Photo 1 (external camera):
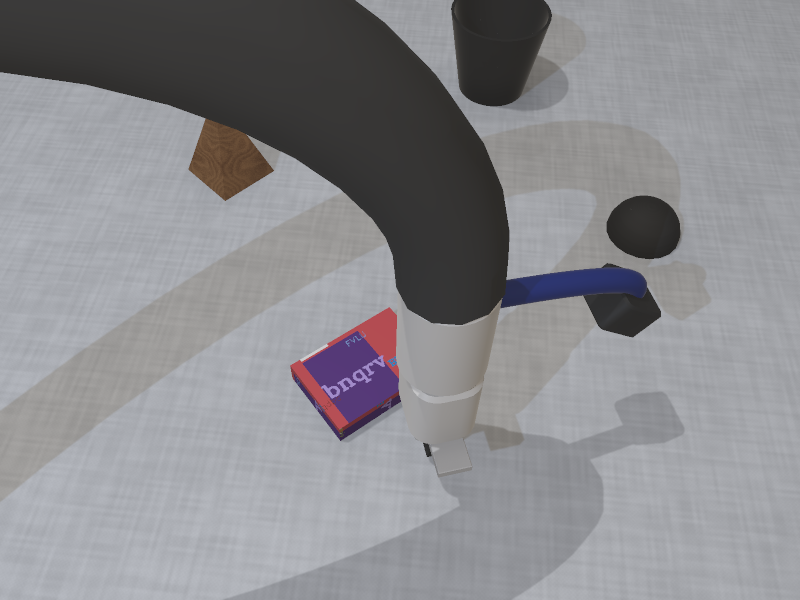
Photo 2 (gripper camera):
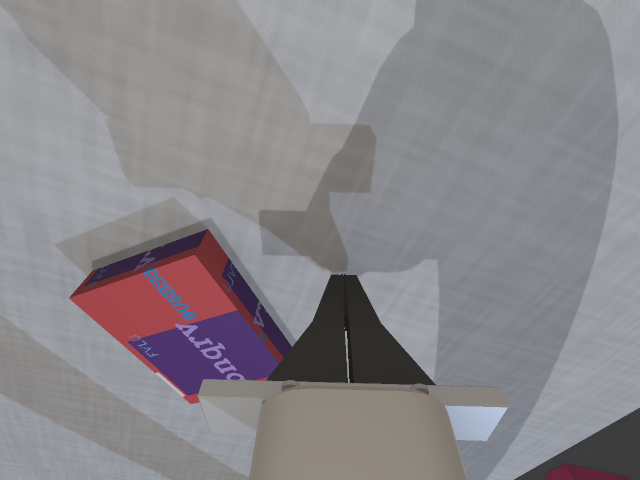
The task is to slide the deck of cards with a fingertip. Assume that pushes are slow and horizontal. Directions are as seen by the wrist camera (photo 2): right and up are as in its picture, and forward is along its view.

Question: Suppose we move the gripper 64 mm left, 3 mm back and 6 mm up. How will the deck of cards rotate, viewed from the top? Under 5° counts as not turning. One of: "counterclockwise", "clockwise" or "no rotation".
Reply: counterclockwise

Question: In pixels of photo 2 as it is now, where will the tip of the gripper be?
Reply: (193, 267)

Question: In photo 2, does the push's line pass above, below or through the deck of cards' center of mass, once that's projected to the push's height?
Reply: Above it
